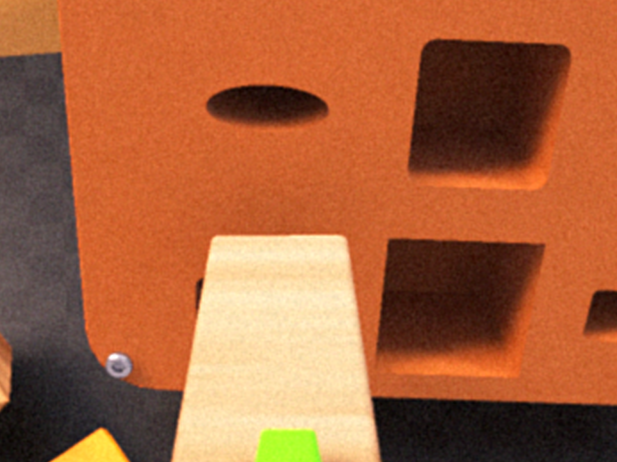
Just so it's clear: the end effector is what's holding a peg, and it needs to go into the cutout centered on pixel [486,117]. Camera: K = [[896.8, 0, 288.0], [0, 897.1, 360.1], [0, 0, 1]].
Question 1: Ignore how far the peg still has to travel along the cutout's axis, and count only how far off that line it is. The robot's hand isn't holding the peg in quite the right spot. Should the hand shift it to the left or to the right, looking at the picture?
It should shift it to the right.
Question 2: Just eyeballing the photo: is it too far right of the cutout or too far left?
It's too far left.
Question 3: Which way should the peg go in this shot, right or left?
It should go right.
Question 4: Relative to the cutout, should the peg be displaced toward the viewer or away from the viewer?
Toward the viewer
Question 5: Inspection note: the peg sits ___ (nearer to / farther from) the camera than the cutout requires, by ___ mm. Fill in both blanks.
Farther from, 14 mm
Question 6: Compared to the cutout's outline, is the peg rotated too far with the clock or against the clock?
against
